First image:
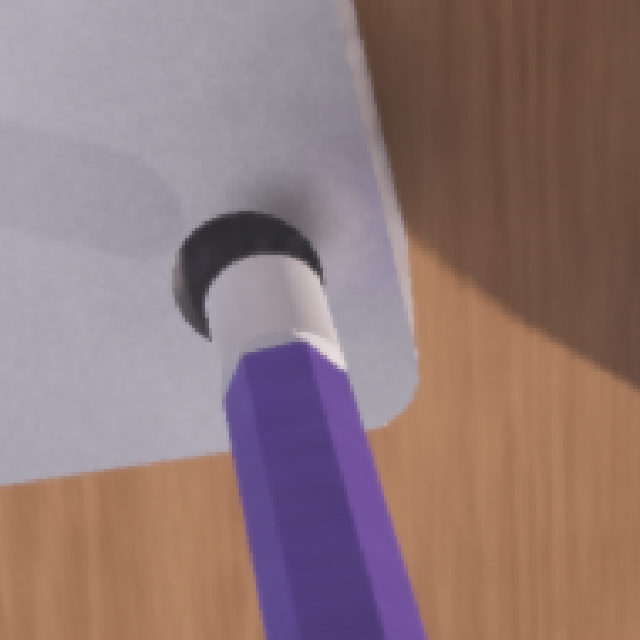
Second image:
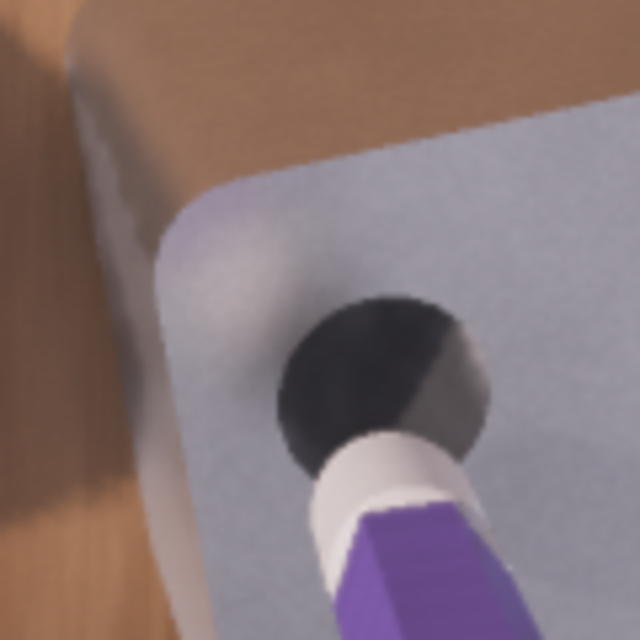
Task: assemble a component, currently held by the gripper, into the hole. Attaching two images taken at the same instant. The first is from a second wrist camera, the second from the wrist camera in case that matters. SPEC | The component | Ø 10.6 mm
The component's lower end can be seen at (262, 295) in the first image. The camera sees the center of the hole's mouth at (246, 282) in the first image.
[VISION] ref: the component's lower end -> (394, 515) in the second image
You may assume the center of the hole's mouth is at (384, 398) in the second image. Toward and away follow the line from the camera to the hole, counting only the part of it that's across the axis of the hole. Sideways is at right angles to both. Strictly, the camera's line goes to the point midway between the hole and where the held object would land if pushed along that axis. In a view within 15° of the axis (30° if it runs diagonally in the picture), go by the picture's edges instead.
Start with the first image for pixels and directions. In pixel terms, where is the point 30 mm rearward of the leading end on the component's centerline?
(319, 535)

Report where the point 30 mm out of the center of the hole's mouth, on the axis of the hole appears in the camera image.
(218, 414)

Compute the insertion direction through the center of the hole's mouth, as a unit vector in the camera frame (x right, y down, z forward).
[0.25, -0.31, 0.92]

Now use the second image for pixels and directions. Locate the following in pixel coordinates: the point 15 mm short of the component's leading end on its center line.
(426, 600)

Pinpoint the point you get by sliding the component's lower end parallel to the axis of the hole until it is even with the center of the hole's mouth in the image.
(351, 431)

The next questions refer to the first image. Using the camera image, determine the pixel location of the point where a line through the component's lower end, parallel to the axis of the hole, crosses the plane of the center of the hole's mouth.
(268, 261)

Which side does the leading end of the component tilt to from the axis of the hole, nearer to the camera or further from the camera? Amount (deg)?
nearer, 14°

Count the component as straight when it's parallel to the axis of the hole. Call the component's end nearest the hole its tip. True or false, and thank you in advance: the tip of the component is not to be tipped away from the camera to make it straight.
False

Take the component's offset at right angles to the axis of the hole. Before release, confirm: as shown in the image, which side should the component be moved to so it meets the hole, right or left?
Left

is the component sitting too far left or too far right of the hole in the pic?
too far right

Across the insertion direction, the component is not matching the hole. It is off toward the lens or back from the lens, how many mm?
Toward the lens, 2.7 mm.

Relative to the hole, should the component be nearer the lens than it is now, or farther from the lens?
Farther

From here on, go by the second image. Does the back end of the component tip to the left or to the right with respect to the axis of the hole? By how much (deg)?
left, 2°

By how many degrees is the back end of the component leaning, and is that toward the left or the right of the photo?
2°, toward the left.
